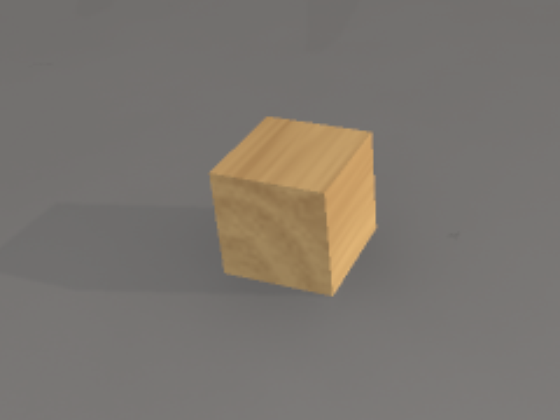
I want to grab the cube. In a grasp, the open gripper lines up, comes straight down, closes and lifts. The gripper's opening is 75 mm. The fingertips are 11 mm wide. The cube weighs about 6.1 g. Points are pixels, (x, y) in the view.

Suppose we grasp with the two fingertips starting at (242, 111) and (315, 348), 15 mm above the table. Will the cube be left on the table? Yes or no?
No
